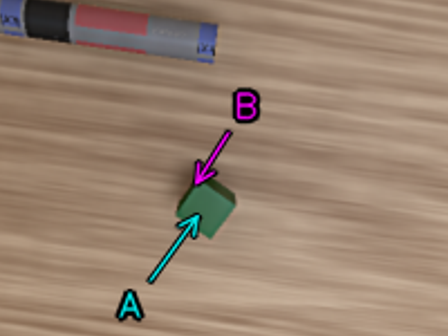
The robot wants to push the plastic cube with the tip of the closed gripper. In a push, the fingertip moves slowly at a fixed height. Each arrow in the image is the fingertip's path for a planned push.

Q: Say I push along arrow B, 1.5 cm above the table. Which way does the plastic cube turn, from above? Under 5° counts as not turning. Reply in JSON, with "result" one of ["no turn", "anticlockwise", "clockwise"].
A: {"result": "anticlockwise"}
